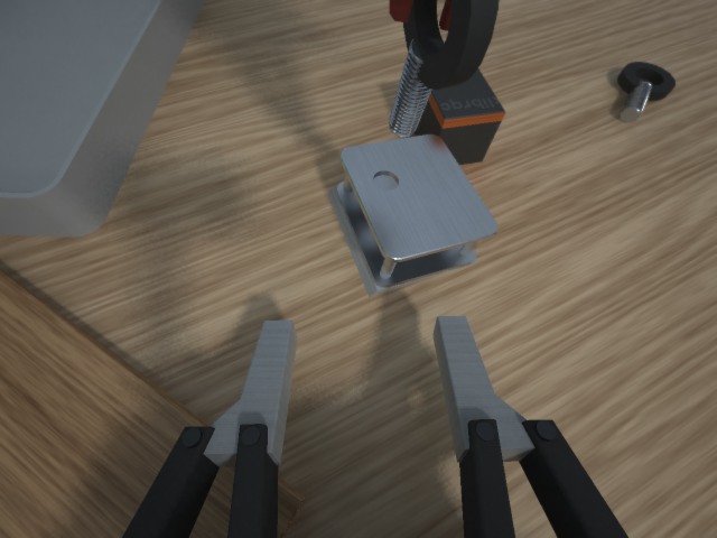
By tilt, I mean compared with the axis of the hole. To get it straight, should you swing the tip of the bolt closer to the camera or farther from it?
closer
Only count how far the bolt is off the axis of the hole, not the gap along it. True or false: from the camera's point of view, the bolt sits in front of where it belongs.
True
